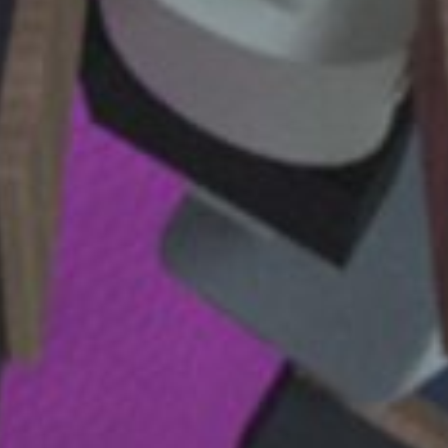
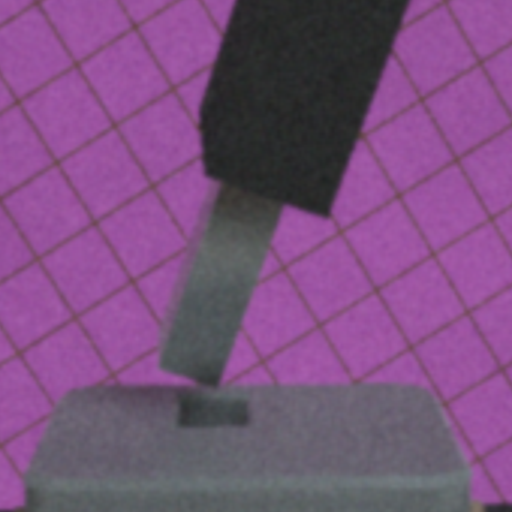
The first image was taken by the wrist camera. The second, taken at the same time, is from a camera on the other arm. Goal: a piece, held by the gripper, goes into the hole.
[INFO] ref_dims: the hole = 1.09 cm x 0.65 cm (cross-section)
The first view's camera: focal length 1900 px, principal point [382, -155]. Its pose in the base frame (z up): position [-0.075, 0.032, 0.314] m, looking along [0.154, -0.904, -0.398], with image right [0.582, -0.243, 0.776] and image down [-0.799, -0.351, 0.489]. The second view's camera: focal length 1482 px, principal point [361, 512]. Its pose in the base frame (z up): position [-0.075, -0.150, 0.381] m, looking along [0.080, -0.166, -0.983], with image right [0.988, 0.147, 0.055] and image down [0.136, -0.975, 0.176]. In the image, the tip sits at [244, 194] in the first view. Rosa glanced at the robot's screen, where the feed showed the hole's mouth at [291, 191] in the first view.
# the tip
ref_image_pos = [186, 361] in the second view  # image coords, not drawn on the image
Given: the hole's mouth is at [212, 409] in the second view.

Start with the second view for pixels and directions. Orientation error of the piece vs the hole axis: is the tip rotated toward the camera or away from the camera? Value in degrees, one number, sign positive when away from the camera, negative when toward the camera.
6
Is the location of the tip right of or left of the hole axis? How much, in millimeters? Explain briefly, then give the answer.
Tip at [186, 361], hole at [212, 409]
Gap along the axis ≈ 3.8 mm
Pushed straight in, it lands at [187, 399]
Its miss has a component of 24.7 px left
Scale that way ≈ 10.59 px/mm
Offset = 24.7 / 10.59 = 2.3 mm
Answer: 2.3 mm left
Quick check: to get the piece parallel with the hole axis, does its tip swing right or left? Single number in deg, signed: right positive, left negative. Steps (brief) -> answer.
Tip at [186, 361]
30 mm back along its center line: [294, 54]
If it were straight, that would be at [177, 29]
The difference has a component of 115.5 px right
At about 11.39 px/mm, that's 115.5 / 11.39 = 10.1 mm
Its rear end leans asin(10.1 / 30) = 20° that way, so its tip points left
Answer: 20
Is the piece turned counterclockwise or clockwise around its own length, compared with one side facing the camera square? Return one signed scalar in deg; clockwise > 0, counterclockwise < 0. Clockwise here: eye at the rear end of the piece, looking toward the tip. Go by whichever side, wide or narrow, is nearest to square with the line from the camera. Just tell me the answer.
-7
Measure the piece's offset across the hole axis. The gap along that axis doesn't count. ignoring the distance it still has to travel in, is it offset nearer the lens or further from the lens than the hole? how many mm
further from the lens, 3.6 mm
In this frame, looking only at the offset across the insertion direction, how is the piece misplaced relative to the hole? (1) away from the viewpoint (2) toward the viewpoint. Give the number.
1
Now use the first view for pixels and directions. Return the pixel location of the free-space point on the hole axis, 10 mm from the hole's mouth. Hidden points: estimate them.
[268, 194]
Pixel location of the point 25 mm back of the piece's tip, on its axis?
[244, 136]
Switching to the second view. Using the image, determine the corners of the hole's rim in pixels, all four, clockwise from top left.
[180, 394], [247, 394], [247, 425], [175, 425]
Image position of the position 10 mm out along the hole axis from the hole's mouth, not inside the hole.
[210, 304]
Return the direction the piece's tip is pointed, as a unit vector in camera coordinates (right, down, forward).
[-0.36, 0.86, 0.37]
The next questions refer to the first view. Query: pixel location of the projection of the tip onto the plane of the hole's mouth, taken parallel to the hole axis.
[253, 193]
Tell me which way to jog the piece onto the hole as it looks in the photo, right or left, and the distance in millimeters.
Right, 4.3 millimeters
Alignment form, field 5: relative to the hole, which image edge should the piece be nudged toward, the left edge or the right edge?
Right edge
